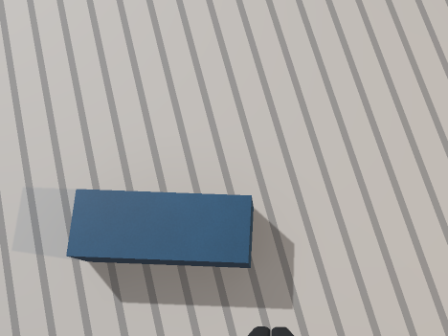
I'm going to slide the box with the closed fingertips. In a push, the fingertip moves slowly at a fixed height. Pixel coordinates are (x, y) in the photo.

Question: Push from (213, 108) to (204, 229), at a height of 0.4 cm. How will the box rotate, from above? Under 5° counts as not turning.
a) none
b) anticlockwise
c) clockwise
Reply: c

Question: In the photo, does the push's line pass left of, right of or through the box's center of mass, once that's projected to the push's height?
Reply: Right of it

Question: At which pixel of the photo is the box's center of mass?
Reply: (166, 230)

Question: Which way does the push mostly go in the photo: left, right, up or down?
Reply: down
